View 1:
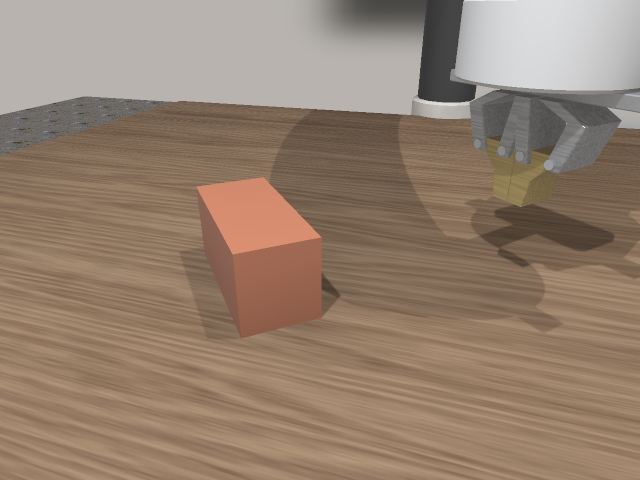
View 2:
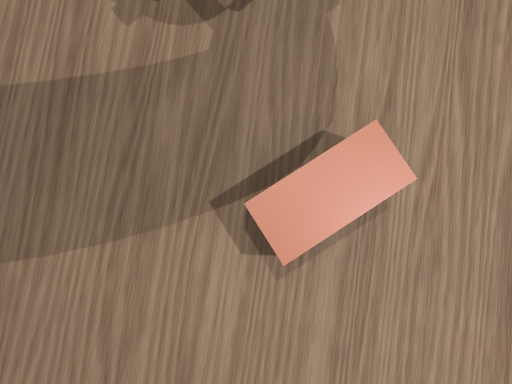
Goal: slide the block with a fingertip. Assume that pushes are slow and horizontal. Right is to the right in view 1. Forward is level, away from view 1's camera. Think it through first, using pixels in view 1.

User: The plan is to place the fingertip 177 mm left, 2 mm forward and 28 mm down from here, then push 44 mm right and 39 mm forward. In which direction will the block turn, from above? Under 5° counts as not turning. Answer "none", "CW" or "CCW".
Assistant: Center of mass: (253, 246)
Path: (176, 245) to (266, 215)
Looking along the push, its line passes 33 mm left of the center of mass.
Pushing on the left turns it clockwise.
Answer: CW
